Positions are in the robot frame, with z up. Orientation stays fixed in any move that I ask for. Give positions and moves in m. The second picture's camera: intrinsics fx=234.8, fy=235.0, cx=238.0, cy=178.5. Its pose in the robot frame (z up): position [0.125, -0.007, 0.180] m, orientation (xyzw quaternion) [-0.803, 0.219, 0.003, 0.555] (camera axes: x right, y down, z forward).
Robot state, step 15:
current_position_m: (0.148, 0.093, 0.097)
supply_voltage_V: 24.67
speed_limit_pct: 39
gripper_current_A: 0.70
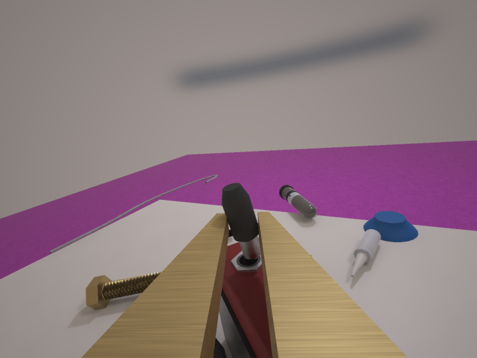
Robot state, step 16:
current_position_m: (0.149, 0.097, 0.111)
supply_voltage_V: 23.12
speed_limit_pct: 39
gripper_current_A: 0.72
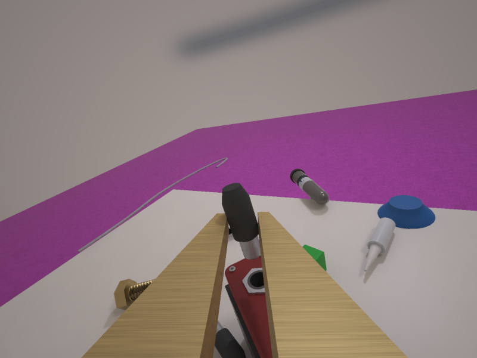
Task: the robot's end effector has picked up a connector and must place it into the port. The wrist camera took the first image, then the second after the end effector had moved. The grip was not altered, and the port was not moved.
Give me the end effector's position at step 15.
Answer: (0.148, 0.093, 0.097)
